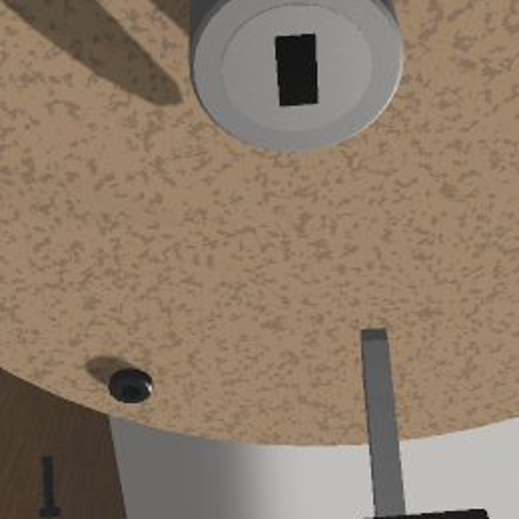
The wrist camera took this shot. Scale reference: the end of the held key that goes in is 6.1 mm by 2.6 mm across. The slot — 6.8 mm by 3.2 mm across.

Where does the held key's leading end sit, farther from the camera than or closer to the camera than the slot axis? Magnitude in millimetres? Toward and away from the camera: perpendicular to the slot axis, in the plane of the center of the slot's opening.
farther, 32.2 mm
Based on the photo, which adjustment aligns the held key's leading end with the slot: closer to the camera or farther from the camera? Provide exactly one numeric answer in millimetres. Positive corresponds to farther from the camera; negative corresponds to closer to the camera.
-32.2
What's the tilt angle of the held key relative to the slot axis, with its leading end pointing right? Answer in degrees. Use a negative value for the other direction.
2
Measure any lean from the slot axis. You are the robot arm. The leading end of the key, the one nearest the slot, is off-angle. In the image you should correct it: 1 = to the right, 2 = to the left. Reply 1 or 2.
2
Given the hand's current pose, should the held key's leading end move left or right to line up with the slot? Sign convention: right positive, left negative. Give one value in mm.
-3.8
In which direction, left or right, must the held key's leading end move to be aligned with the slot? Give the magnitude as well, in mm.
left, 3.8 mm
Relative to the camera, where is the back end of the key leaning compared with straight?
Away from the camera
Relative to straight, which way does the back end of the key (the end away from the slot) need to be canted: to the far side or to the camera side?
Camera side
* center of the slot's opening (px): [297, 71]
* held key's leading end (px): [372, 333]
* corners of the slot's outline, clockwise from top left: [274, 36], [315, 32], [318, 103], [279, 106]
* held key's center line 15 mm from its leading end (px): [384, 462]
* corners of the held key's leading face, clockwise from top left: [360, 329], [385, 327], [385, 338], [360, 339]
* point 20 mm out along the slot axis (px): [315, 248]
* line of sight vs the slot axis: 36°
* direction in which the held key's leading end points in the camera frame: [-0.02, -0.81, 0.58]
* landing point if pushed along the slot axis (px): [371, 321]
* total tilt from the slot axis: 5°
